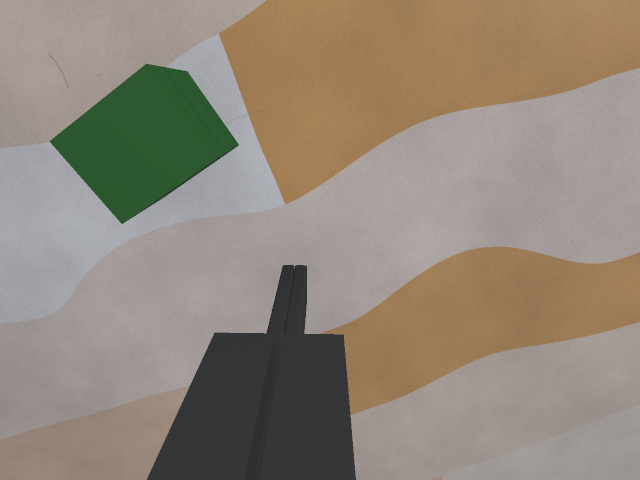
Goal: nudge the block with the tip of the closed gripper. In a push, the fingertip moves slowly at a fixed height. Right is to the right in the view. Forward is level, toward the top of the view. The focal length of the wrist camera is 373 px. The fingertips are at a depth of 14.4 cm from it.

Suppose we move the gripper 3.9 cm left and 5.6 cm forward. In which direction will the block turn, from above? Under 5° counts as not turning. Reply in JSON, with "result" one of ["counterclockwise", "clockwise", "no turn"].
{"result": "counterclockwise"}

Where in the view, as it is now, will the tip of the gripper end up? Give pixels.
[172, 131]
